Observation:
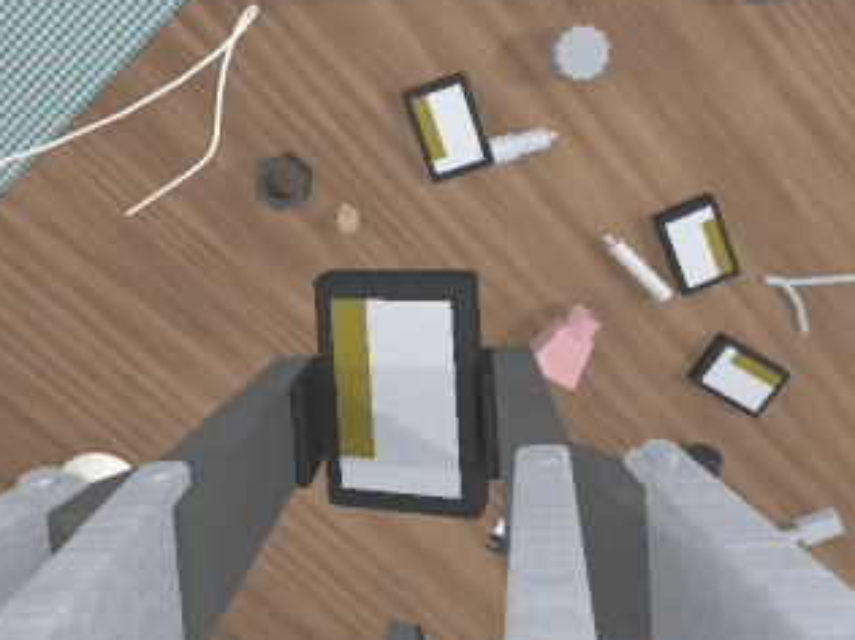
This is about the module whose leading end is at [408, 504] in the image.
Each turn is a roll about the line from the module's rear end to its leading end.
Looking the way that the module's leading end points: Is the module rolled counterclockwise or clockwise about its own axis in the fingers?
Clockwise
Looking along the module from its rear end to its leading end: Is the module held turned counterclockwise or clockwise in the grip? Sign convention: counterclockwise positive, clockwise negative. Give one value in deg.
-13
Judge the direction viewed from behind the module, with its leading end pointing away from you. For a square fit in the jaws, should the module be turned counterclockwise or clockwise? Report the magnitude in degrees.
Counterclockwise, 13°
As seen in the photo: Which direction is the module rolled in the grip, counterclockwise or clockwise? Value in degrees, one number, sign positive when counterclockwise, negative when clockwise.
-13
